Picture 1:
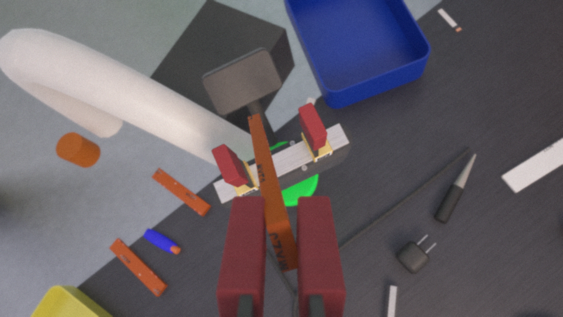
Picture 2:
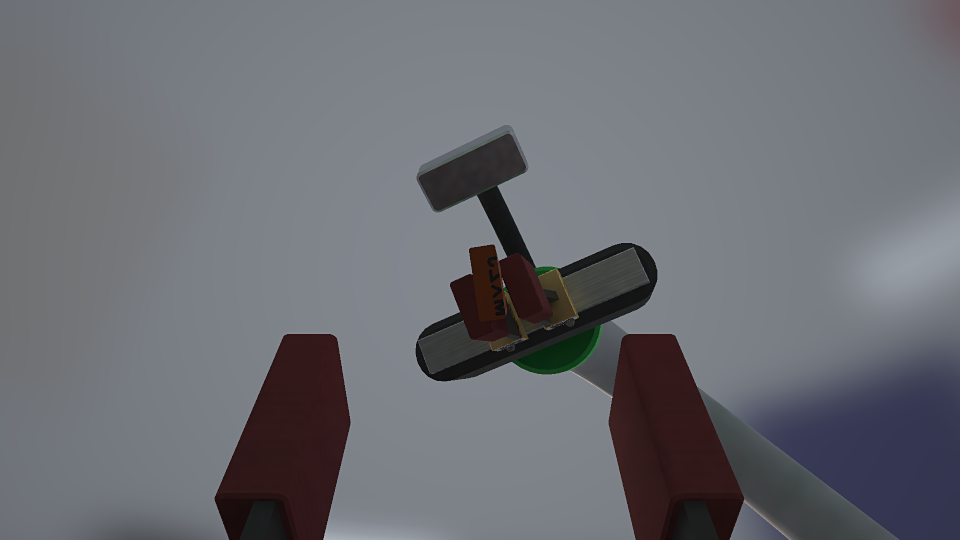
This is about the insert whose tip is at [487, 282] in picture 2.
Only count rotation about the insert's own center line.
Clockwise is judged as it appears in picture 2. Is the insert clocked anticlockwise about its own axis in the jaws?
No
